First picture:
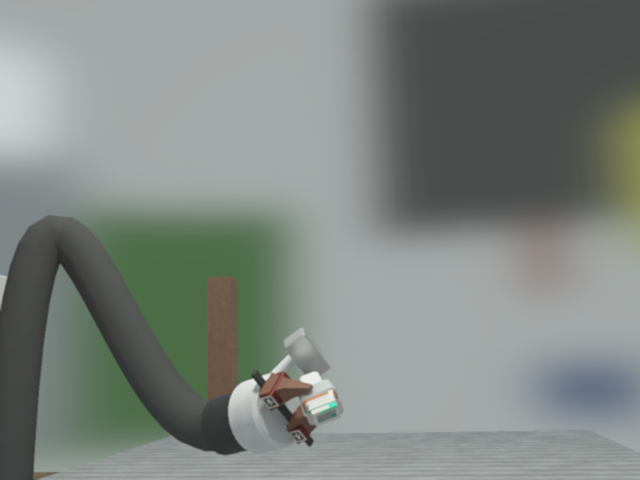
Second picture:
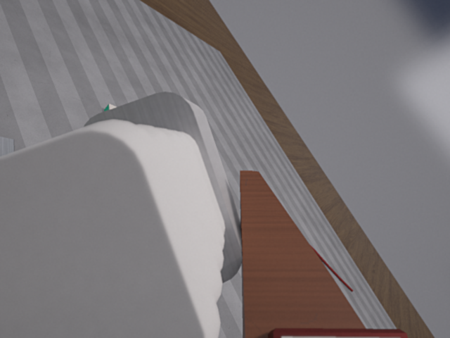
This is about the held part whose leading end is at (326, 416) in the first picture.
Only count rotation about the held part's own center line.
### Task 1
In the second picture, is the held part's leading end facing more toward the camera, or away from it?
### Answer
Away
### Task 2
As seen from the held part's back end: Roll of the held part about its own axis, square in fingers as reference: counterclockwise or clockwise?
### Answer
Counterclockwise
